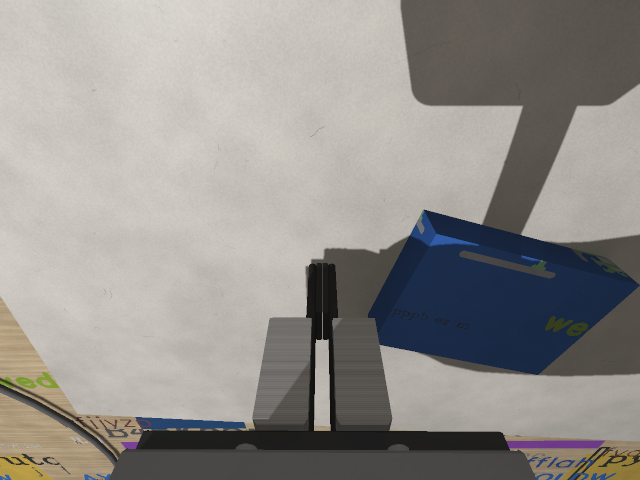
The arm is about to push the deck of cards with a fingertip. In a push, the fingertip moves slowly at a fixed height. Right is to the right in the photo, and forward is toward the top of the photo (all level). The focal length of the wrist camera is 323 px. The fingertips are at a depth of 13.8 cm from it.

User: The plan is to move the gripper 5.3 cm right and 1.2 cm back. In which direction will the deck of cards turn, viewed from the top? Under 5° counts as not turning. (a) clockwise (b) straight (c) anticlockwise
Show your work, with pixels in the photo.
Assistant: The push goes from (322, 276) to (439, 298).
In the photo, it goes mostly right.
The center of mass is at (487, 301). Projected to the push's height, it's at (491, 308).
The push's line passes through the center of mass.
Pushing right, through the center of mass, slides it with almost no turn.
Answer: b
